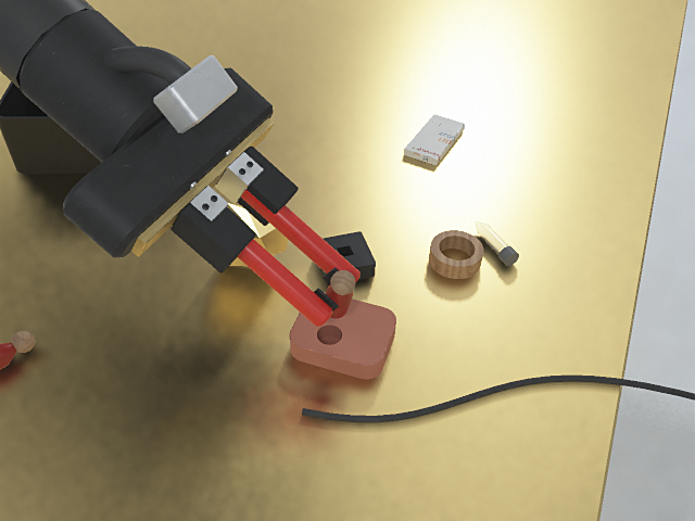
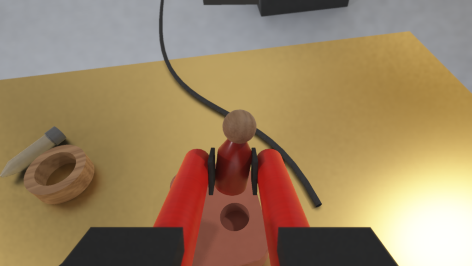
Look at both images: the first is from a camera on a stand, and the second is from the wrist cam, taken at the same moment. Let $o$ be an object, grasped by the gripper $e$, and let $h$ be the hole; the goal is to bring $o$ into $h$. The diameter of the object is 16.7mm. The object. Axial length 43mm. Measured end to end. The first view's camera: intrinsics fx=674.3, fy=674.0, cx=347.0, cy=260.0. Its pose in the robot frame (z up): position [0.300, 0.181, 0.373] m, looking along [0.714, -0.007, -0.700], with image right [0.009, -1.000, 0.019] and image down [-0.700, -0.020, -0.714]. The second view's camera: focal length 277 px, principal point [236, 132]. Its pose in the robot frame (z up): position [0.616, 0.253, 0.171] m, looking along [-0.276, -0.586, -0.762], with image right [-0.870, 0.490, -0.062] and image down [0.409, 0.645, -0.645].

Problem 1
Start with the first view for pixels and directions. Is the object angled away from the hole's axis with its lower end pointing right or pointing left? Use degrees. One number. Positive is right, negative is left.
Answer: -7
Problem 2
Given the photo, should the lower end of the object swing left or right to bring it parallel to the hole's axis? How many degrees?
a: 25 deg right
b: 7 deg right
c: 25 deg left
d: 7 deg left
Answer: b
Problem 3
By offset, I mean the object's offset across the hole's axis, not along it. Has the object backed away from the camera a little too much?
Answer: No
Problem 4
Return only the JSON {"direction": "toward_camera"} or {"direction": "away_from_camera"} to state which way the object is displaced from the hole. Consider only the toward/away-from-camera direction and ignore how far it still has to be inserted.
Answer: {"direction": "toward_camera"}
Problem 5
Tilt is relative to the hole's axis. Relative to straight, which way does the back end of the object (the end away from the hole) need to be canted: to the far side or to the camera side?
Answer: Far side
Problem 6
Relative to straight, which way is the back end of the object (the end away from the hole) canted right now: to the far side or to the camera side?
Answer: Camera side
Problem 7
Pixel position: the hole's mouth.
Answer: [329, 334]
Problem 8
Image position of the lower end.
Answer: [335, 306]
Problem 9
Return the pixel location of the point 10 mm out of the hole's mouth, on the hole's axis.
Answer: [329, 325]
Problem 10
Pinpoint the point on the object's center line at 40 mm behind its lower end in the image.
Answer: [344, 279]
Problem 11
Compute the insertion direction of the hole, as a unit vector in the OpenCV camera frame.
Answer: [-0.02, 0.71, 0.70]
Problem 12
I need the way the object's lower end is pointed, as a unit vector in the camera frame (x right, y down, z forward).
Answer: [-0.15, 0.47, 0.87]
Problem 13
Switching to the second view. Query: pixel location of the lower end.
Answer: [230, 183]
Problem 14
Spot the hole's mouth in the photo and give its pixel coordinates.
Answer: [234, 216]
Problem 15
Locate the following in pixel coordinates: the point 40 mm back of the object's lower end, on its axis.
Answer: [240, 117]
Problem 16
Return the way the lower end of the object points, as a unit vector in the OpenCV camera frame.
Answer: [-0.13, 0.82, 0.56]
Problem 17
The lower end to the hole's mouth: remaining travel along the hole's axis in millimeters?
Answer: 30.6 mm
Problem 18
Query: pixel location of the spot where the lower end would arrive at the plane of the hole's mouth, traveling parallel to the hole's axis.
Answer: [234, 209]
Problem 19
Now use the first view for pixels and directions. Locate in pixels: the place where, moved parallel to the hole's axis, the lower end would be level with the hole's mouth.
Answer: [334, 336]
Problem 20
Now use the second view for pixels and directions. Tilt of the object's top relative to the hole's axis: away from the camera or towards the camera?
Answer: Away
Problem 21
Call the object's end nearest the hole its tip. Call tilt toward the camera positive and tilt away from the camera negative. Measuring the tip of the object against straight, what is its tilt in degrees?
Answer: +13°
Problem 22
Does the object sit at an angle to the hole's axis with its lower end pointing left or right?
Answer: Left
